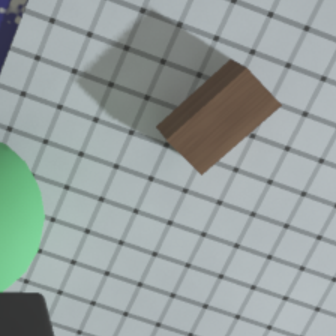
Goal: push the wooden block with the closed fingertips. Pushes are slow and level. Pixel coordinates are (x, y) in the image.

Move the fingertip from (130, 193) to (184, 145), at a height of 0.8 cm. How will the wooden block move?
It slides along with almost no turn.
